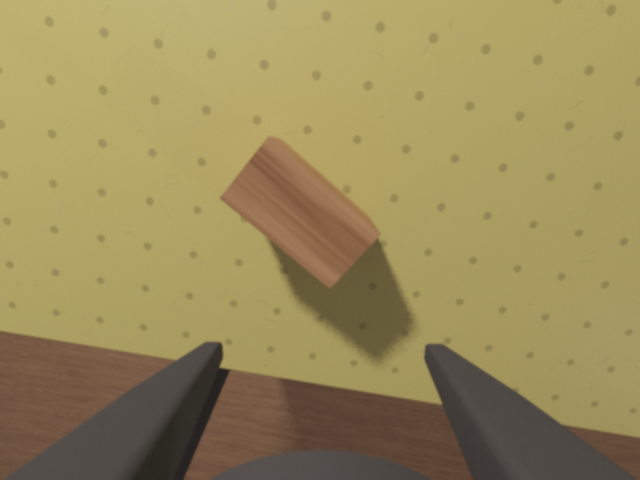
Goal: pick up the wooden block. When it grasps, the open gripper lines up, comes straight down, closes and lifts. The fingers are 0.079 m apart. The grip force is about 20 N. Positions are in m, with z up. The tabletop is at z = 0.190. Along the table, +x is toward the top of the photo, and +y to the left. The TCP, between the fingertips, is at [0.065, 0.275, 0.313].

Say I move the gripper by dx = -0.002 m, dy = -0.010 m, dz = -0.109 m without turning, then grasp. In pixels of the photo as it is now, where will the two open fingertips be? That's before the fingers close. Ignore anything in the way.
[281, 263] and [393, 263]

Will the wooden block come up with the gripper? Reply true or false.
false
